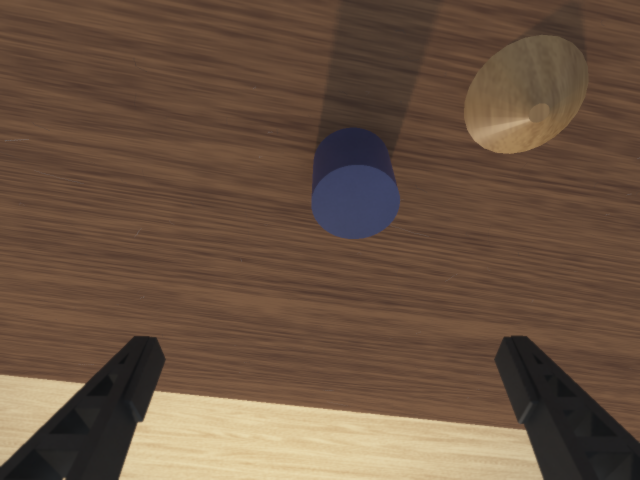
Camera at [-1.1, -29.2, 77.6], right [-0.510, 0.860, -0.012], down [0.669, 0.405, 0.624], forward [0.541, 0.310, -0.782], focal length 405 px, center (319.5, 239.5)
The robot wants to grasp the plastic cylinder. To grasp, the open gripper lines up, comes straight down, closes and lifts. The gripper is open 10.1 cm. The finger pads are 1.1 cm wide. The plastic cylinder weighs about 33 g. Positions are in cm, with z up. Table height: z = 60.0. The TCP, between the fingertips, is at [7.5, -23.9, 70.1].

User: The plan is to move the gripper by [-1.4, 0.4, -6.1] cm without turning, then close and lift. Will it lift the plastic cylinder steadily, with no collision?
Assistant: No.

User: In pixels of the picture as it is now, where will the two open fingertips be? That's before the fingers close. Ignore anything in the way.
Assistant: [229, 207] and [479, 205]

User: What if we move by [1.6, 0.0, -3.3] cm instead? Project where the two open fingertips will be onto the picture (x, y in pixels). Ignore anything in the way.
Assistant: [177, 297] and [438, 296]

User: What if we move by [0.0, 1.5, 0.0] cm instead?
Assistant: [207, 362] and [532, 362]

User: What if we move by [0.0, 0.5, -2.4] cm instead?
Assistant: [197, 296] and [485, 295]

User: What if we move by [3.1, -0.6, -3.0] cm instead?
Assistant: [148, 322] and [402, 321]

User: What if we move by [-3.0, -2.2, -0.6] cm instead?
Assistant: [120, 239] and [514, 236]

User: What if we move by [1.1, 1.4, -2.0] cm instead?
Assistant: [207, 329] and [485, 328]

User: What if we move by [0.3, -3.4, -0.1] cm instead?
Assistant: [42, 309] and [399, 309]
